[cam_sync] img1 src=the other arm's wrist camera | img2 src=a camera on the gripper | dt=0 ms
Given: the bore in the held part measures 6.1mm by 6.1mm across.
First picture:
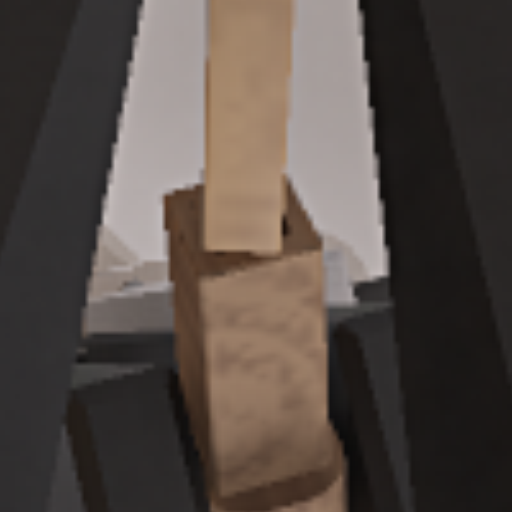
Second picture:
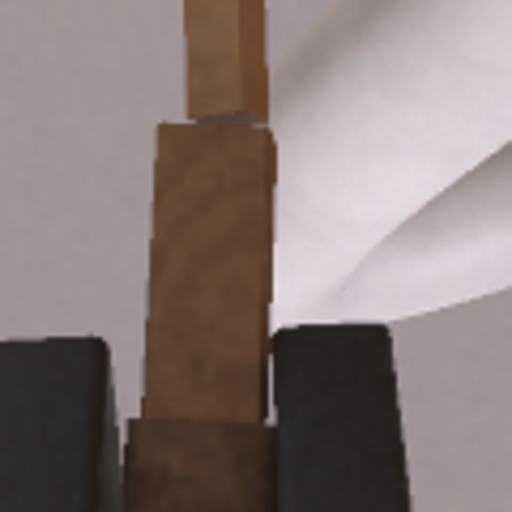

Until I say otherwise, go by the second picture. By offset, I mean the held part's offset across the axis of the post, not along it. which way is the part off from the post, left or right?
left

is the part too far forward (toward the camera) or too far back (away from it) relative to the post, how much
too far forward, 2.2 mm

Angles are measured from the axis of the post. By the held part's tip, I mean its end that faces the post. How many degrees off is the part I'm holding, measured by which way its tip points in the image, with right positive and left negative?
4°

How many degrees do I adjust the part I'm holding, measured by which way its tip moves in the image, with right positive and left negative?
-4°

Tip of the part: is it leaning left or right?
Right.
